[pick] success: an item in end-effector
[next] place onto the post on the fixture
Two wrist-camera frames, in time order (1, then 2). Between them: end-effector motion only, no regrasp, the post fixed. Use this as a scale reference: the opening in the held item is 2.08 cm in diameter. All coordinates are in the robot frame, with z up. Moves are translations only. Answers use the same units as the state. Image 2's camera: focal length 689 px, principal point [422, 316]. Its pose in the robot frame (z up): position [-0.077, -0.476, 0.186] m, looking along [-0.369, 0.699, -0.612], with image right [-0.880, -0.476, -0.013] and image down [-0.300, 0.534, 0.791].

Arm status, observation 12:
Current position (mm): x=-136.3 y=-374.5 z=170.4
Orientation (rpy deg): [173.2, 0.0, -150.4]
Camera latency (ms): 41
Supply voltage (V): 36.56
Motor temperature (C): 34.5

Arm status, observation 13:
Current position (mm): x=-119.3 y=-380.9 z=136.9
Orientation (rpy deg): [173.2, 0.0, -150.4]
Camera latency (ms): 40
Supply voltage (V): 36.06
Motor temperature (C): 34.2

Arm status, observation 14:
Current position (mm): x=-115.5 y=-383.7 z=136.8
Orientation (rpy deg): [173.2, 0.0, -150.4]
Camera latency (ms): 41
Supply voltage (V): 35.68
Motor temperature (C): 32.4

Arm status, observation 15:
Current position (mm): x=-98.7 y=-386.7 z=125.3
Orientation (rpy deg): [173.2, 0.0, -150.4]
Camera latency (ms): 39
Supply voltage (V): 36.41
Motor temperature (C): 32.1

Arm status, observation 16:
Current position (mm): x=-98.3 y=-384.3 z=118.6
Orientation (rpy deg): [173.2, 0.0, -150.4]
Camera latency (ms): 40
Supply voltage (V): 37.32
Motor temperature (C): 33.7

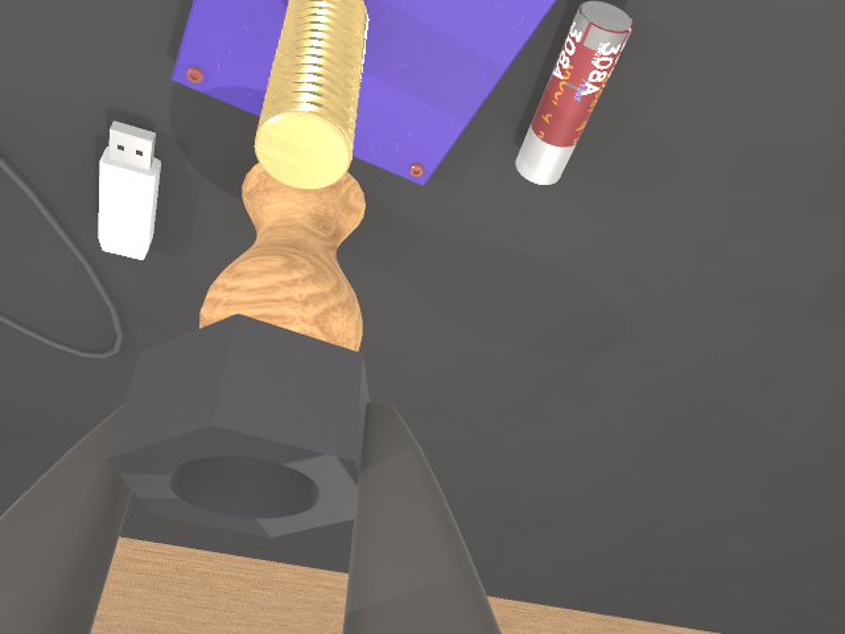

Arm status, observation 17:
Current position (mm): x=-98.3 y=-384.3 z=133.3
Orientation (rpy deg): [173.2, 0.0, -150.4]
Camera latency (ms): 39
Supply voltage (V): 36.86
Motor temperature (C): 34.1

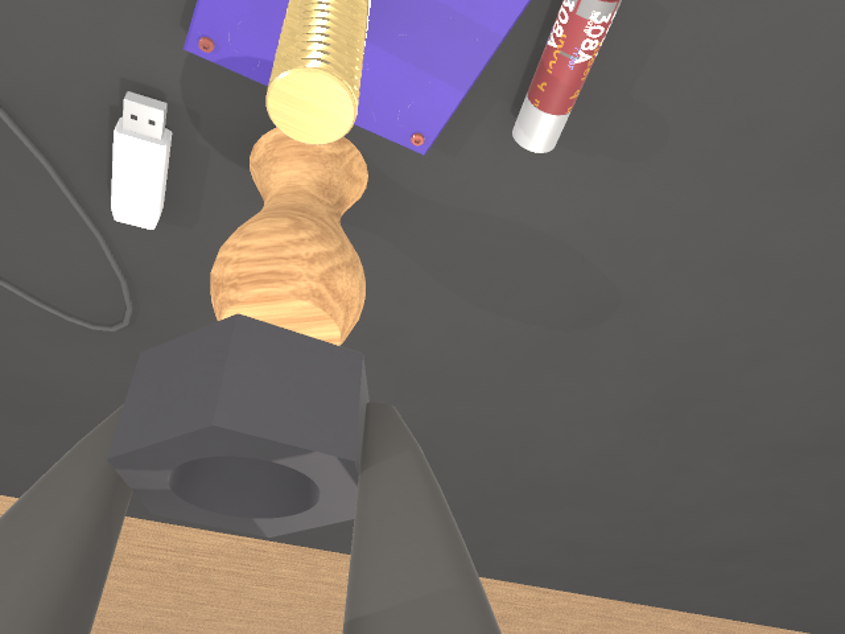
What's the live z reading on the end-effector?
133.3

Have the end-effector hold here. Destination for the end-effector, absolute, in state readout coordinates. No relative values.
x=-98.3 y=-384.3 z=133.3

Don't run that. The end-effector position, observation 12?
x=-136.3 y=-374.5 z=170.4
